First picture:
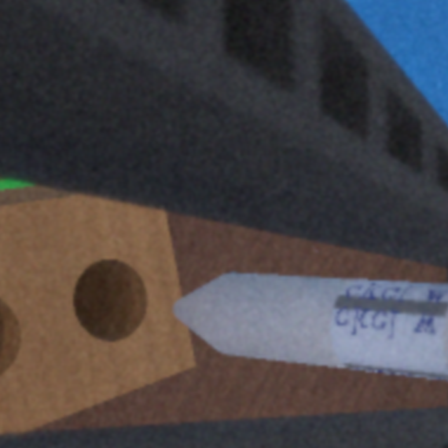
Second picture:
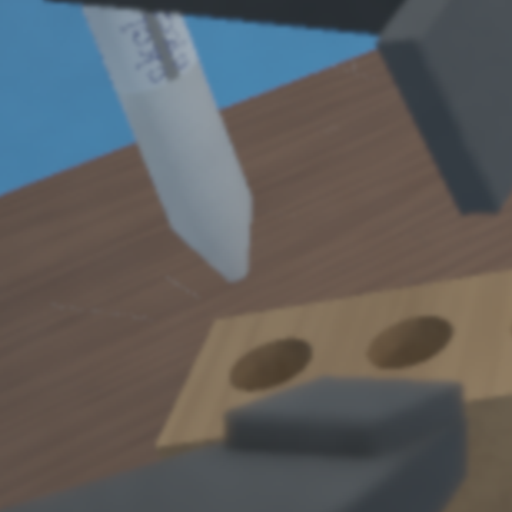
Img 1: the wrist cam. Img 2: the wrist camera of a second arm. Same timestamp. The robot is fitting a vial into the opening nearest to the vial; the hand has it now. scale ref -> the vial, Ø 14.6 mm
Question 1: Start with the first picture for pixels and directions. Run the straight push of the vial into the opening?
No. Shift the vial 0.6 mm up in the image. Then guide it straight in.
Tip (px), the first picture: [181, 309]
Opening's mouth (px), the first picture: [111, 300]
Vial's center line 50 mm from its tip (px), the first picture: [405, 328]
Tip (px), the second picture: [237, 275]
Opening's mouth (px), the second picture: [270, 364]
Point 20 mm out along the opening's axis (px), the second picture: [233, 271]
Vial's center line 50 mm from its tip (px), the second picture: [136, 24]
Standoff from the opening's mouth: 18.8 mm
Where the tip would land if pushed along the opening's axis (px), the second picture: [271, 362]
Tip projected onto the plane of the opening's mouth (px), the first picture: [112, 303]
